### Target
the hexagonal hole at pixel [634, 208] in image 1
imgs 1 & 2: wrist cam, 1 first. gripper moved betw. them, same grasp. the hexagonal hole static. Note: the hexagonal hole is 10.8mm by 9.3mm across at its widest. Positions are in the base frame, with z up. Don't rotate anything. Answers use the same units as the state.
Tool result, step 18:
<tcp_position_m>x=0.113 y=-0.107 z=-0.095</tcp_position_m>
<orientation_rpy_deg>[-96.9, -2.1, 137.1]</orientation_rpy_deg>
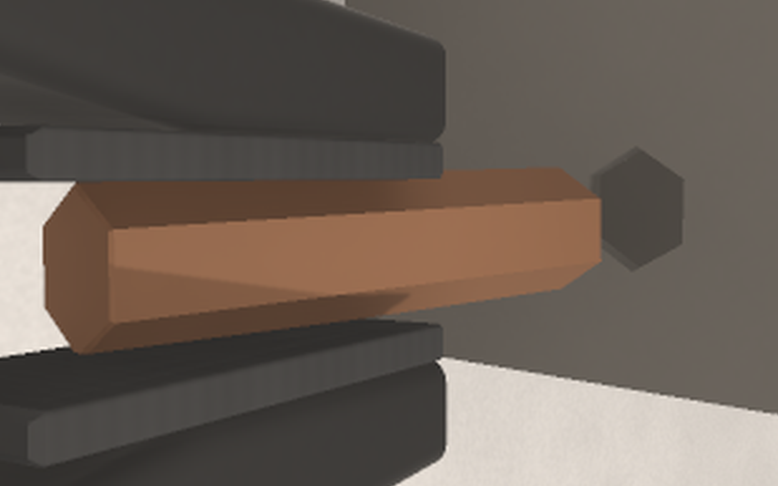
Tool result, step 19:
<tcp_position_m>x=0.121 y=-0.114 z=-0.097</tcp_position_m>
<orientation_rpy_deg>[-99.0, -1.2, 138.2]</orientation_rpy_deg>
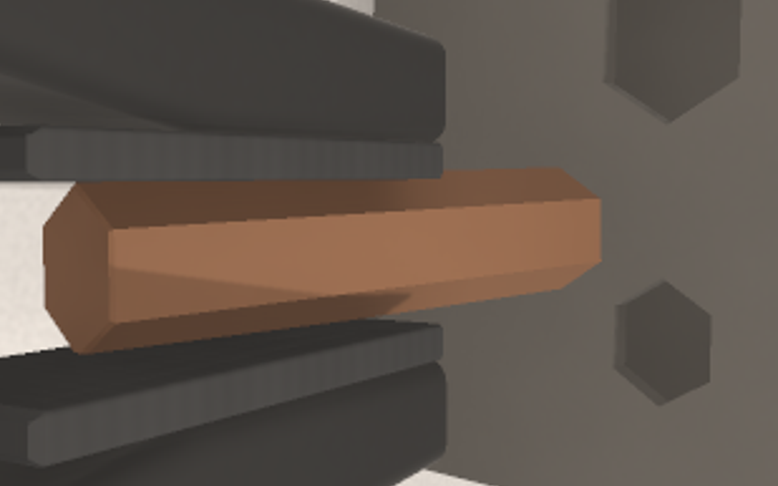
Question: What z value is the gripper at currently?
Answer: -0.097
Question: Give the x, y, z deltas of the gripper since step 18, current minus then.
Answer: x=0.008 y=-0.007 z=-0.002
